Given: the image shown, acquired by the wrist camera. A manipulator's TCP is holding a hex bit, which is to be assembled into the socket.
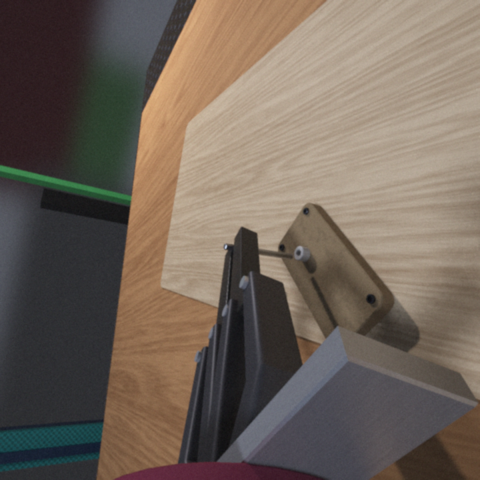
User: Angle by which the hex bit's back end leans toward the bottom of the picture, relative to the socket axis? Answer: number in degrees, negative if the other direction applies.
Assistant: 2
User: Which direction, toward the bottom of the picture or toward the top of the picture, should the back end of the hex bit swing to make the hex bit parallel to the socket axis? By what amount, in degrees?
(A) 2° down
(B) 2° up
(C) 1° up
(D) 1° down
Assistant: B
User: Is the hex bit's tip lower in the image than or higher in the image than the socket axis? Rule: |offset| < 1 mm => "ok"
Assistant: lower
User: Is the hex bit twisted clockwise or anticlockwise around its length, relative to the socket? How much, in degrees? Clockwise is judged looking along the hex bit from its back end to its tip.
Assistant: Hard to tell from this view: somewhere between 44° clockwise and 16° anticlockwise. I'd look again from closer, or from another side.
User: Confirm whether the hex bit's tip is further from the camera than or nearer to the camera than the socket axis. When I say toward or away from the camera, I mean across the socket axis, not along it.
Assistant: further
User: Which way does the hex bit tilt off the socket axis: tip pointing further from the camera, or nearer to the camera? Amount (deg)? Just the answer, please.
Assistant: 1° nearer
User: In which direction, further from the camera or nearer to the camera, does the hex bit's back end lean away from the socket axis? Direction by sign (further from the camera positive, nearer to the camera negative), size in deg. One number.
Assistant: 1
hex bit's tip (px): (291, 256)
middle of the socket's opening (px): (298, 253)
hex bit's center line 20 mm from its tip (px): (262, 252)
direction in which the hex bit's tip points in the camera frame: [0.87, 0.15, 0.47]
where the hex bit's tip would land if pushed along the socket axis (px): (295, 257)
